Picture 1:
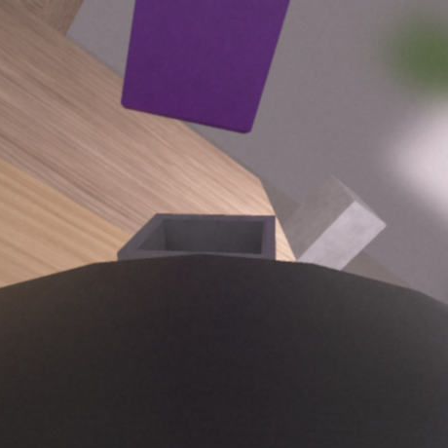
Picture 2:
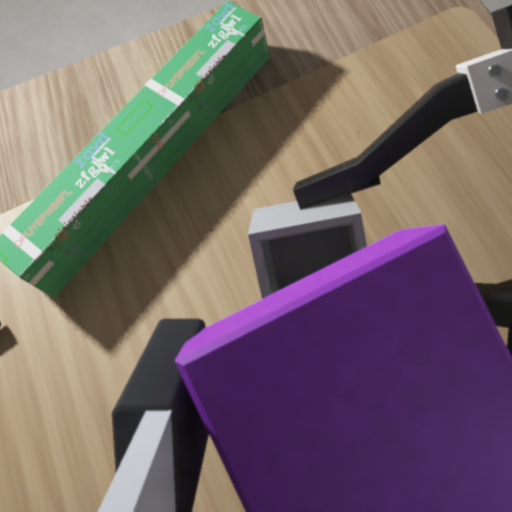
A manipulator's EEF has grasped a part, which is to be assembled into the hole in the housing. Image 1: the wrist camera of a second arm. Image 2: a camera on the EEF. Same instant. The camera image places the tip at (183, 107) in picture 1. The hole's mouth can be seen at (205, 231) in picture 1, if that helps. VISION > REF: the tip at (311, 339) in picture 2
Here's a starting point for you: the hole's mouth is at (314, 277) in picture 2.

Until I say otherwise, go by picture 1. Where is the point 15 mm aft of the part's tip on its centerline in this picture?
(196, 48)

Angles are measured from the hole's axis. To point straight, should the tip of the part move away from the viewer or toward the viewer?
toward

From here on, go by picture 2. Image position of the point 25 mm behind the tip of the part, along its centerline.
(323, 354)

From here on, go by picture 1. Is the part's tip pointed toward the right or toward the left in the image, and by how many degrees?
Toward the left, 14°

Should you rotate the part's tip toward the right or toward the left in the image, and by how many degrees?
Toward the right, 14°

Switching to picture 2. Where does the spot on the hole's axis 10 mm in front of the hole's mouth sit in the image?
(316, 287)

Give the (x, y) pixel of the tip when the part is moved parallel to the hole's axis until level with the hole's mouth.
(307, 295)

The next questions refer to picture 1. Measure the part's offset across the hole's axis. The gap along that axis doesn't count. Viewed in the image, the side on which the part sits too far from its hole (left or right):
Left

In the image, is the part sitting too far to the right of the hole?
No

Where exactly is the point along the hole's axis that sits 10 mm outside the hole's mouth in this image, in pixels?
(204, 197)

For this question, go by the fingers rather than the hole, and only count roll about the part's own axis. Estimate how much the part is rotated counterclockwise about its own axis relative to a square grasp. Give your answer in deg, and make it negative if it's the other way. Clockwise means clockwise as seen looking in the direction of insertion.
26

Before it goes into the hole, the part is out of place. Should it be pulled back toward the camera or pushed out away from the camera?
Pulled back

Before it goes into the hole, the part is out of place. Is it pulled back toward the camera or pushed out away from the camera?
Pushed out

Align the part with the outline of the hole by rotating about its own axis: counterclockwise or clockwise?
clockwise

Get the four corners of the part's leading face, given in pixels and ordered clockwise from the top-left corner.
(132, 85), (228, 106), (244, 134), (125, 108)

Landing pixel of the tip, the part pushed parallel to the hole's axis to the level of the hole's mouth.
(187, 227)

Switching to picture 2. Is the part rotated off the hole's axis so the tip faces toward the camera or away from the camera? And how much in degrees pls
17° away

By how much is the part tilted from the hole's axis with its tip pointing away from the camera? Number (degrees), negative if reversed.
17
